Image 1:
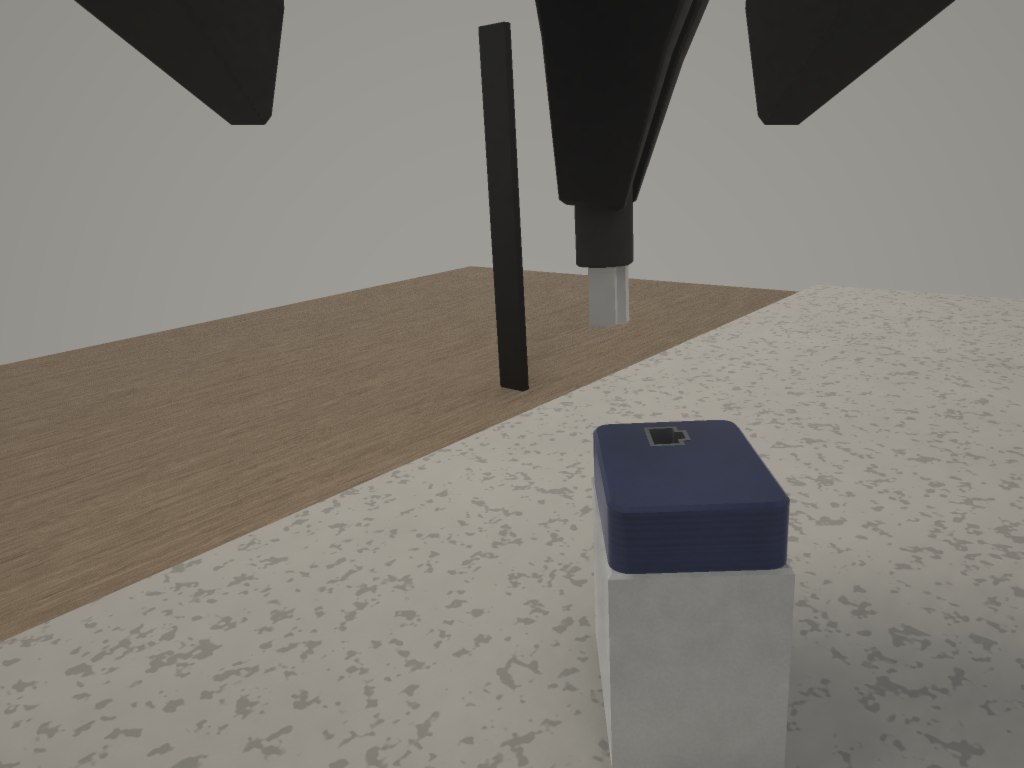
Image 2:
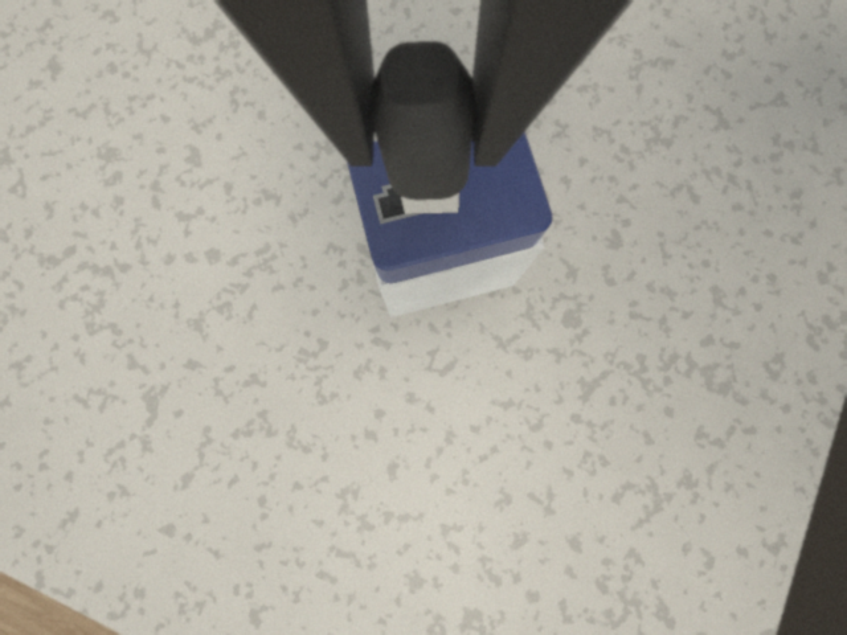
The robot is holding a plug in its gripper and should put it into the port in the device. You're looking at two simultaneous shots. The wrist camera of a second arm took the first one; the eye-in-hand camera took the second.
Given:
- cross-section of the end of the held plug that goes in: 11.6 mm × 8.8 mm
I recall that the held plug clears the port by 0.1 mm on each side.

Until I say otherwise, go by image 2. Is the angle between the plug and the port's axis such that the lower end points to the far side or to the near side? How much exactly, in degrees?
far side, 0.7 degrees
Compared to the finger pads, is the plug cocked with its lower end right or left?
right
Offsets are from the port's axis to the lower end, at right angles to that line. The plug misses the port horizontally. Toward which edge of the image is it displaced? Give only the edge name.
right
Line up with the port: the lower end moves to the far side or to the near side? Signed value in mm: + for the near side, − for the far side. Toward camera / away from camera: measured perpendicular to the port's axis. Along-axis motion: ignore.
-14.2
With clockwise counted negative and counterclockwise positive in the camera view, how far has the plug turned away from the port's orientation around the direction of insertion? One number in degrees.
-14.9°
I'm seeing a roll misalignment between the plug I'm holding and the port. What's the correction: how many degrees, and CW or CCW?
14.9° CCW
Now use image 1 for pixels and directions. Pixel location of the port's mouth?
[663, 436]
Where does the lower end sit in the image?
[606, 322]
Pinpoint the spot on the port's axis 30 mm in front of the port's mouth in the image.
[663, 330]
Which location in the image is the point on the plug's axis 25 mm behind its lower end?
[604, 224]
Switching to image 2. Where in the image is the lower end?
[431, 199]
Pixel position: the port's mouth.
[399, 204]
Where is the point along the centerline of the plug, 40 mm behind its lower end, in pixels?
[420, 78]
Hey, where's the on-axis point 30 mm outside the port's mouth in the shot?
[393, 151]
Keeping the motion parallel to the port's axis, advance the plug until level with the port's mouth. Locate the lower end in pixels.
[429, 248]
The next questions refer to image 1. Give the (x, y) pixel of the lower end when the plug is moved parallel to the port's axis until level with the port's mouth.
[609, 445]
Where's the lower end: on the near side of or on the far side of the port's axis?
near side
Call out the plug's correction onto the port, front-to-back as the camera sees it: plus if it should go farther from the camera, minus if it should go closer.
+6.9 mm
